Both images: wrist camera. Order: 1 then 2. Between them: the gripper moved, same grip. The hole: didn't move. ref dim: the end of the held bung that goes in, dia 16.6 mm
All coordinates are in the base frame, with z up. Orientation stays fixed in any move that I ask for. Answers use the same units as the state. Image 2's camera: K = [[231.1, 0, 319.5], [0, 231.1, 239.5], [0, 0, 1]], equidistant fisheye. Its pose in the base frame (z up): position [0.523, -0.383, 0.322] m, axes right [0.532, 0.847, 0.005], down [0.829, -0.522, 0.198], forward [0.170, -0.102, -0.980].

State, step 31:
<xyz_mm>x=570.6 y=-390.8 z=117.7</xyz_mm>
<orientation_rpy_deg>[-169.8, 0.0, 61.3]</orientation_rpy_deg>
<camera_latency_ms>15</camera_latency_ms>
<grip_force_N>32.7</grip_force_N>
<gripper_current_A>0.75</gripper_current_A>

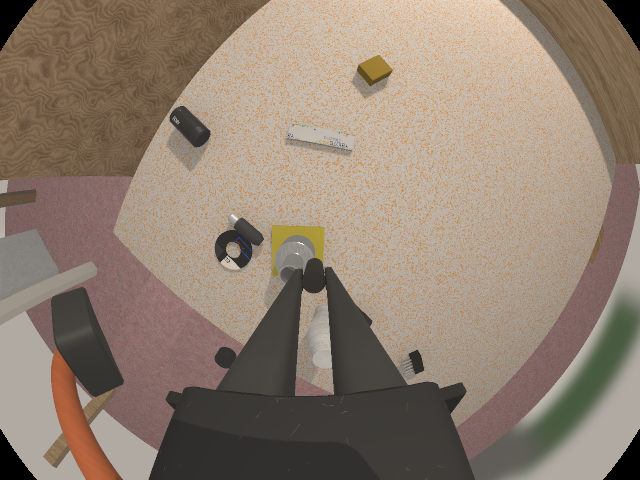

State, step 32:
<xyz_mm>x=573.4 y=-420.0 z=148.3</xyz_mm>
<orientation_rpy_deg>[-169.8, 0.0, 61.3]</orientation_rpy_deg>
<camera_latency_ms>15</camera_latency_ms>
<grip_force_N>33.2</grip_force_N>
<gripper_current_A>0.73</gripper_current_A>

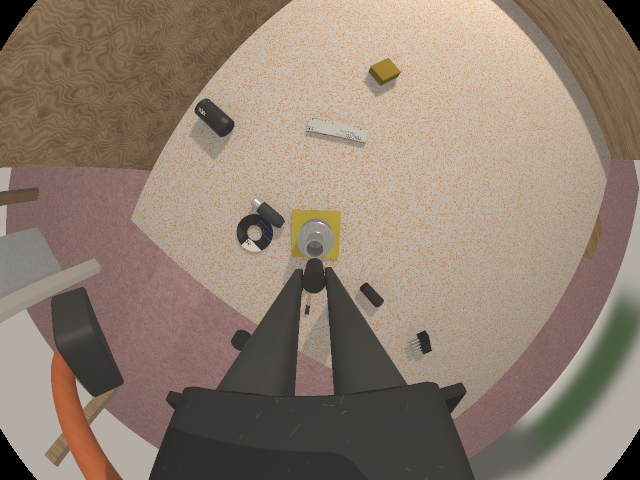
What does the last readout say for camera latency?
15 ms
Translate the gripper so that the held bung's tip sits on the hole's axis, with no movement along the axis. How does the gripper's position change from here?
x=-7.1 y=4.1 z=0.0
